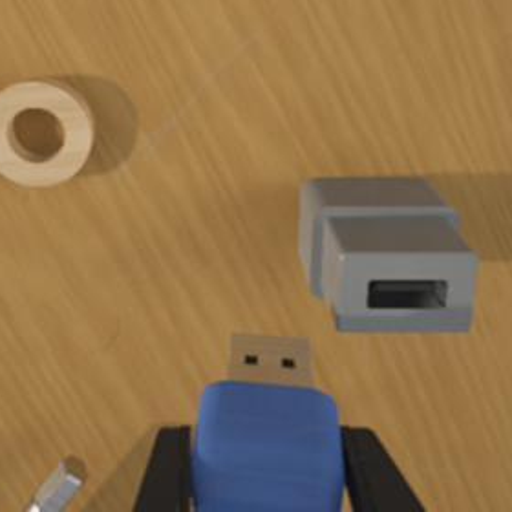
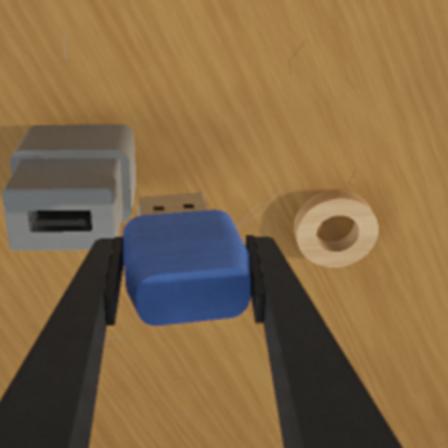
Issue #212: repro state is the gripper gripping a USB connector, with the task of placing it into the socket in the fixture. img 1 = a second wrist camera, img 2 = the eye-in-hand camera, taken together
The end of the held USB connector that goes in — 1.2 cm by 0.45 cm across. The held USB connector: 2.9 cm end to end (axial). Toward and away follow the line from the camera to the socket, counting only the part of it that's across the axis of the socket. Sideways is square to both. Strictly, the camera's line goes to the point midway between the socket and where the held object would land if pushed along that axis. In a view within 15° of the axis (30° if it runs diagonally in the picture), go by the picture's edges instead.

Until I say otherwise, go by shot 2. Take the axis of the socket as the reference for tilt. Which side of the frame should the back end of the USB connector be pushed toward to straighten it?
Left
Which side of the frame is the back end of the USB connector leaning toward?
Right
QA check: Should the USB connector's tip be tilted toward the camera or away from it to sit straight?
The tip should be tilted 8.1° toward the camera.
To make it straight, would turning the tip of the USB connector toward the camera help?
Yes
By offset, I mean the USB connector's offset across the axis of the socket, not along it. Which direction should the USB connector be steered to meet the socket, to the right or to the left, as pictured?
It should be steered to the left.
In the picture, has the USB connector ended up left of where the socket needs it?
No
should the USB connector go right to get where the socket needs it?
no
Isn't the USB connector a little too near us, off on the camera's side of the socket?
Yes
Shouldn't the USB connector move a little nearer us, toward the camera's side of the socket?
No
